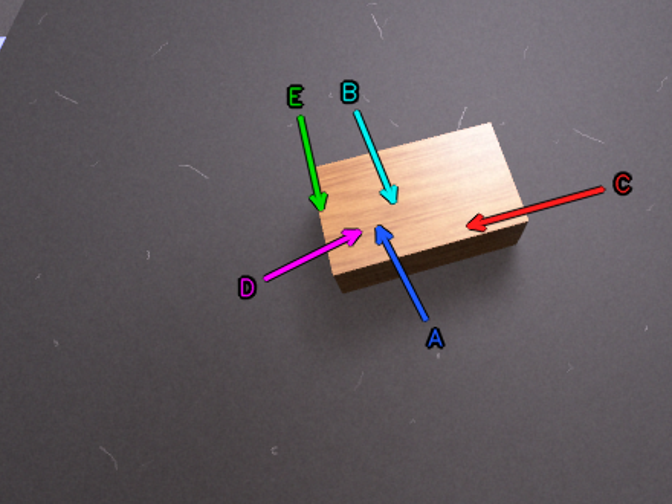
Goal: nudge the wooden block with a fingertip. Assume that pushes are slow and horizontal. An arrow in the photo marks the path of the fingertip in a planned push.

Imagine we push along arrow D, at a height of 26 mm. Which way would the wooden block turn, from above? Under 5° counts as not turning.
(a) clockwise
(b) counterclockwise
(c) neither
c

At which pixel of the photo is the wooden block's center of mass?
(416, 208)

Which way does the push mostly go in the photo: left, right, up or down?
right
